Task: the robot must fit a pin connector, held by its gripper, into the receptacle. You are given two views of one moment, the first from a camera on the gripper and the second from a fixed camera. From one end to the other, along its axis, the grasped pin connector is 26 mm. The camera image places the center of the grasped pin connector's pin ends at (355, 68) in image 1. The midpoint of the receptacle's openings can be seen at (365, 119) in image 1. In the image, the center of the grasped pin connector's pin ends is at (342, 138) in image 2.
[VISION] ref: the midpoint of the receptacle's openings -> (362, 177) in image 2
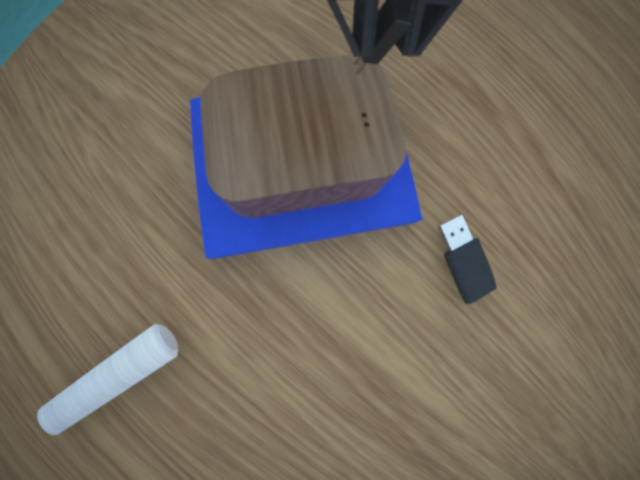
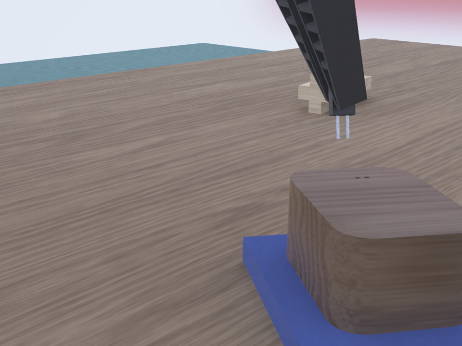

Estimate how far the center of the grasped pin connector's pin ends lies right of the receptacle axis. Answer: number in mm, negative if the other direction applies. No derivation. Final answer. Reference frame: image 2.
-7.9
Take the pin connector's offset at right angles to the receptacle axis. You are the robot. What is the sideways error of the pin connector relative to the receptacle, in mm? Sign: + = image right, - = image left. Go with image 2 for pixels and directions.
-7.9 mm
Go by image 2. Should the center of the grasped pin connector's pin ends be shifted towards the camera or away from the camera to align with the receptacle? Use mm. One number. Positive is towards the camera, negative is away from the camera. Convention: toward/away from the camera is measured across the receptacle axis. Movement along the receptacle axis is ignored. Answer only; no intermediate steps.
-7.2
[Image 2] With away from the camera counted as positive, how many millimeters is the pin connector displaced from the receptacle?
-7.2 mm
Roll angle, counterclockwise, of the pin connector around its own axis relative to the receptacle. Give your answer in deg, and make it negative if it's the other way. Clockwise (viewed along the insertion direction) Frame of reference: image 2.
-3
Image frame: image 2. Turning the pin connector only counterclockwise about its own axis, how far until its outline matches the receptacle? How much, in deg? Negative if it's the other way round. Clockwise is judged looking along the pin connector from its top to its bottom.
+3
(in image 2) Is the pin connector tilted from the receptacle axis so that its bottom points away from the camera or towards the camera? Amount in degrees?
towards, 15 degrees
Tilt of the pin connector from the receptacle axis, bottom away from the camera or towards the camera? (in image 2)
towards
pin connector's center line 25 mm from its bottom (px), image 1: (397, 13)
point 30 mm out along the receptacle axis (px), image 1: (387, 68)
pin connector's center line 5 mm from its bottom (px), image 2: (342, 124)
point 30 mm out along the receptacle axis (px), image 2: (369, 95)
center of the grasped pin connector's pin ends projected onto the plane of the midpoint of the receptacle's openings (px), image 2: (339, 181)
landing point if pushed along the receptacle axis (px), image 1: (348, 94)
